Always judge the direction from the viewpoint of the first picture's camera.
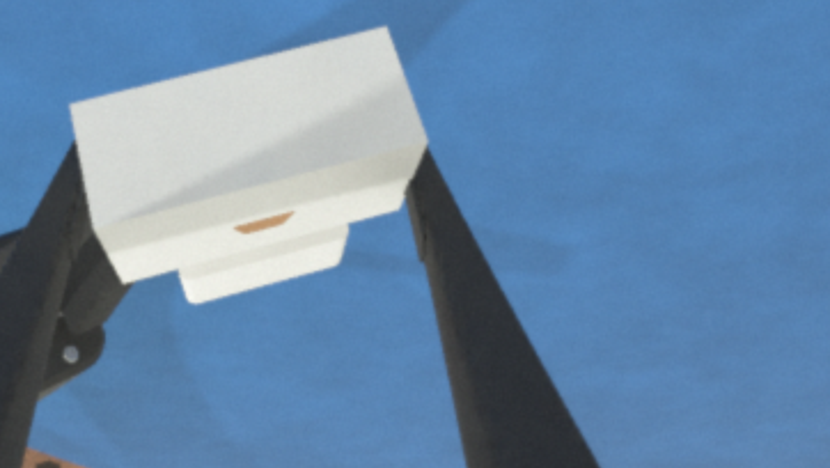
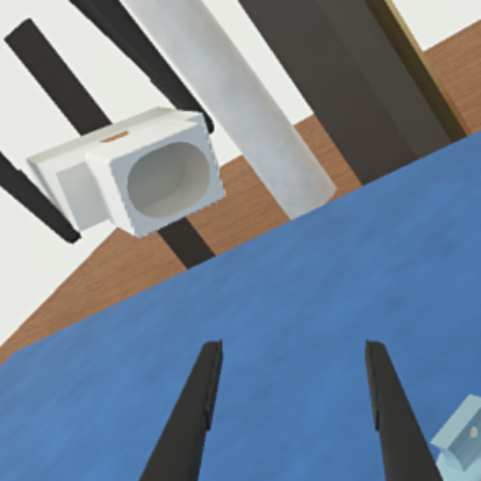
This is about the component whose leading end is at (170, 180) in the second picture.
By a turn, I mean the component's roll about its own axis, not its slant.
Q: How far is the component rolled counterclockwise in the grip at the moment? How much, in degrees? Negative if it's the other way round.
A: 15
